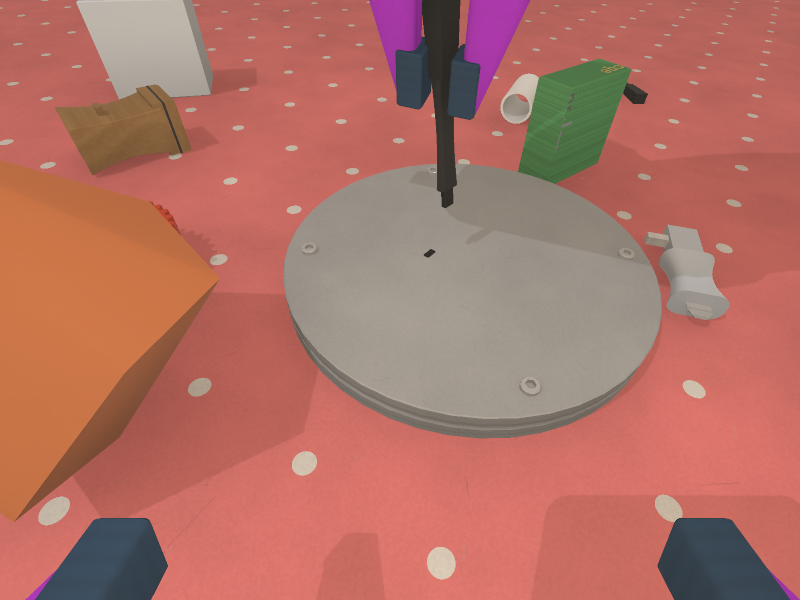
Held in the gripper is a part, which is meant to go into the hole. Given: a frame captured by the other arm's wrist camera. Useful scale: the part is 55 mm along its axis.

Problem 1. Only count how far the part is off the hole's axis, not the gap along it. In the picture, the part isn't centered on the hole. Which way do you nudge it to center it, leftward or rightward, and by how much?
Leftward, 4.4 mm

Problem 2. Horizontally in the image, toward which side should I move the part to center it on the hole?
The left.

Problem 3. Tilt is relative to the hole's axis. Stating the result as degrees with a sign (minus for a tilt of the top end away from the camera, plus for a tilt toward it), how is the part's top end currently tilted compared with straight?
-5°

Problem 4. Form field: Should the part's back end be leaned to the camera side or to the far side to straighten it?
The back end should be leaned 5° to the camera side.

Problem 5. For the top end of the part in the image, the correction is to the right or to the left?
right

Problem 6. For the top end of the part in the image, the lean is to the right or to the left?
left

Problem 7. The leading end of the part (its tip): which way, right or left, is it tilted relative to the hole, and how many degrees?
Right, 7°

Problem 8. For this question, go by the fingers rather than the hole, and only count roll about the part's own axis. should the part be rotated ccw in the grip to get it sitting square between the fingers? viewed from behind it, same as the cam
yes

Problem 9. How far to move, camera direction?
2.1 mm toward the camera.

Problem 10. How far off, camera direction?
2.1 mm too far from the camera.
